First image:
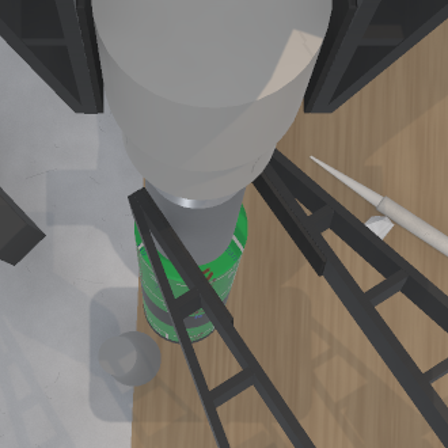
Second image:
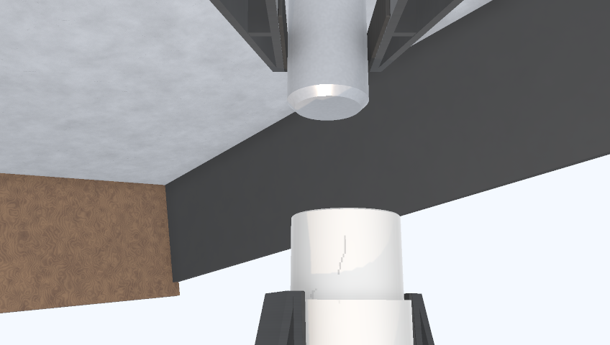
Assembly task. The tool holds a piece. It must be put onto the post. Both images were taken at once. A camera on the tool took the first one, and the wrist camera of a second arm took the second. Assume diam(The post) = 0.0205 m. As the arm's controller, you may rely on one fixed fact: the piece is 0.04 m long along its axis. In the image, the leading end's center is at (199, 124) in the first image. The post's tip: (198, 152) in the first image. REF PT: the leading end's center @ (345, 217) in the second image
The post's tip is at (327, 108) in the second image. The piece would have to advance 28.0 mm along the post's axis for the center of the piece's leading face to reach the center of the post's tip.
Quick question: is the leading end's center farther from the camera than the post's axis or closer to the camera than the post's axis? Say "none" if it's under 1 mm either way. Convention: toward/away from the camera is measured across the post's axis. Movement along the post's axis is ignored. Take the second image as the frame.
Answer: Closer
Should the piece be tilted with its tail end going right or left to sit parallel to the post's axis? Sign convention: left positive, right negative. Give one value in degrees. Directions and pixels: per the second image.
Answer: 0
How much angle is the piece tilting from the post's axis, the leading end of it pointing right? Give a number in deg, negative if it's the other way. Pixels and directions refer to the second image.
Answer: 0
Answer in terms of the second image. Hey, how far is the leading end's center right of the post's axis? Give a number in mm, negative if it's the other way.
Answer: 3.9
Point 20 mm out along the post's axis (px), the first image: (202, 110)
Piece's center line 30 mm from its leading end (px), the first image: (208, 34)
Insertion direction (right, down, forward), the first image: [-0.02, 0.16, 0.99]
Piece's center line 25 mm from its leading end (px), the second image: (347, 332)
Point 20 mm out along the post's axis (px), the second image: (328, 187)
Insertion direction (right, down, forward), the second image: [0.01, -0.97, 0.25]
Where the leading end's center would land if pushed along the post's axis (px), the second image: (343, 102)
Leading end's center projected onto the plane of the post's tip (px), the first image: (194, 181)
